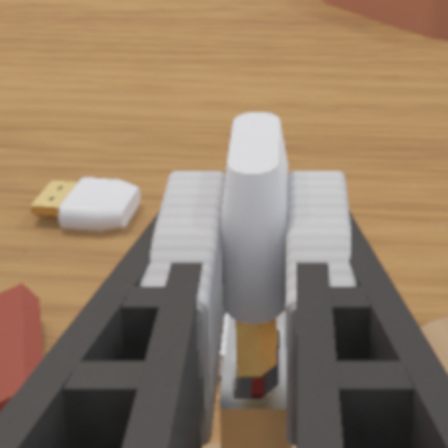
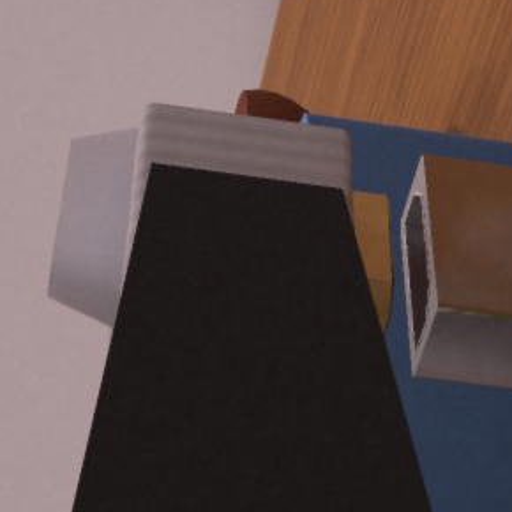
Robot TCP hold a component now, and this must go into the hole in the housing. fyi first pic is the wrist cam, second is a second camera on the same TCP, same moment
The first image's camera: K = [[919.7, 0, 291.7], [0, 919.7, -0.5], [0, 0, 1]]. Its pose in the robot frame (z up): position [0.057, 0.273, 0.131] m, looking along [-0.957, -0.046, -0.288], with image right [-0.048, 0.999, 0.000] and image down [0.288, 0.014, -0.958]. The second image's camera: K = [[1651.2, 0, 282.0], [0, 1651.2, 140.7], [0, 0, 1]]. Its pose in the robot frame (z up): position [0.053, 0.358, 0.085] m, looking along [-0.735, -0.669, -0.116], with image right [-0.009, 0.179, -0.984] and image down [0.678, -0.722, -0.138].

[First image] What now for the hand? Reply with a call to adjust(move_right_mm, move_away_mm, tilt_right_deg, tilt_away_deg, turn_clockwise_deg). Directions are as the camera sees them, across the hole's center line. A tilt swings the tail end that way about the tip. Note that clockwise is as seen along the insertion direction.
adjust(0.0, 0.1, 0, 0, 0)
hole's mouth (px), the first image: (258, 356)
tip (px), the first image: (258, 338)
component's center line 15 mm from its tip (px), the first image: (256, 227)
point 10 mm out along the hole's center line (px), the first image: (257, 285)
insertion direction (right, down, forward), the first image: [0.00, 0.96, 0.29]
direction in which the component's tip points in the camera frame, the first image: [0.01, 0.96, 0.28]
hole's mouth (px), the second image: (417, 262)
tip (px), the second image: (386, 258)
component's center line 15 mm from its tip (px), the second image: (199, 233)
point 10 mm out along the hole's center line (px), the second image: (294, 245)
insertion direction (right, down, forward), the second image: [0.98, 0.14, 0.12]
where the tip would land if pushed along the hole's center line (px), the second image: (417, 262)
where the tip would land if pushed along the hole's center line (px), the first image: (258, 357)
